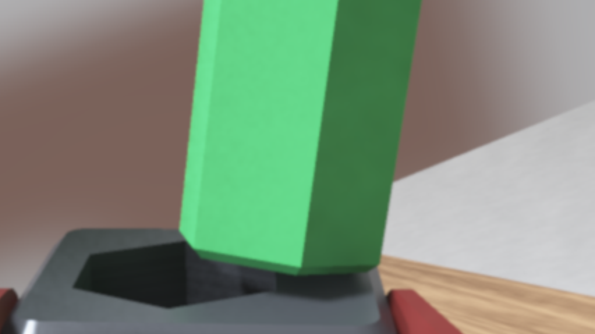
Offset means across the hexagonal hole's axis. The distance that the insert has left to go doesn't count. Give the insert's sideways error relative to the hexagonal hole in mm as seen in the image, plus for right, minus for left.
+12.5 mm
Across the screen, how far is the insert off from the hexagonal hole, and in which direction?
12.5 mm to the right
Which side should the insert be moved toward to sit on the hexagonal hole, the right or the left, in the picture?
left
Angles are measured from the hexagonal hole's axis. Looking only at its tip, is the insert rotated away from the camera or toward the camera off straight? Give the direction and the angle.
Toward the camera, 7°
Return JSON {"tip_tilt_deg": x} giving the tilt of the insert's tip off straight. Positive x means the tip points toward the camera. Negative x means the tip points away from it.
{"tip_tilt_deg": 7}
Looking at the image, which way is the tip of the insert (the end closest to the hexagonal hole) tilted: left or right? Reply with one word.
left
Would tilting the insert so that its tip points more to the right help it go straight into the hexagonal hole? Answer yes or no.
yes
